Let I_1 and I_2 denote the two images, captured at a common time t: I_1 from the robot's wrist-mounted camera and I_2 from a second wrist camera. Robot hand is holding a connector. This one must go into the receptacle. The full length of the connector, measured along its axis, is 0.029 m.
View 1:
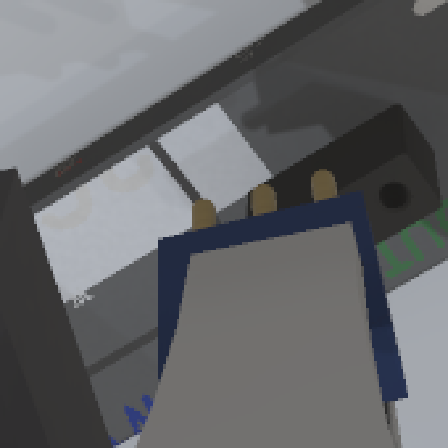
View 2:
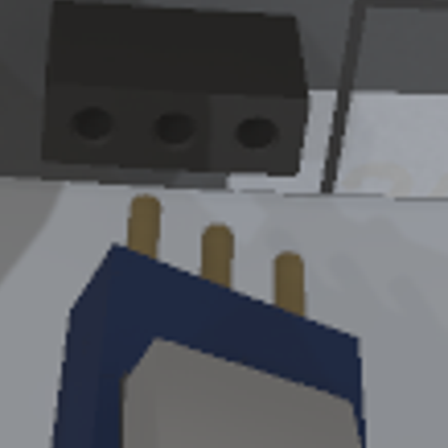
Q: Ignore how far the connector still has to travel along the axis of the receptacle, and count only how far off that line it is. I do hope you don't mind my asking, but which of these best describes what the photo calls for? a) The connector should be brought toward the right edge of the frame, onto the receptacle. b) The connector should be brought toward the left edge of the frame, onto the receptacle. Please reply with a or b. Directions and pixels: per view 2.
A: b
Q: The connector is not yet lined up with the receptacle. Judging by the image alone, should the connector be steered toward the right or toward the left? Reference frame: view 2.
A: Toward the left
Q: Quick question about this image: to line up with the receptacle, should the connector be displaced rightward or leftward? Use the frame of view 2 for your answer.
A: It should be displaced leftward.
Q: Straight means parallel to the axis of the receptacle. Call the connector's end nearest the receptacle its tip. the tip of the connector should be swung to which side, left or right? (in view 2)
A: left
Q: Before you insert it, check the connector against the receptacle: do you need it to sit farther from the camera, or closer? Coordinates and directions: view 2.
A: Closer
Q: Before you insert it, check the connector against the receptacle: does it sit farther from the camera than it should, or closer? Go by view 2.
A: Farther
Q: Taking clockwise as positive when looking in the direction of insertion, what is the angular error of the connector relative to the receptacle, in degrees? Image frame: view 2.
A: 21°
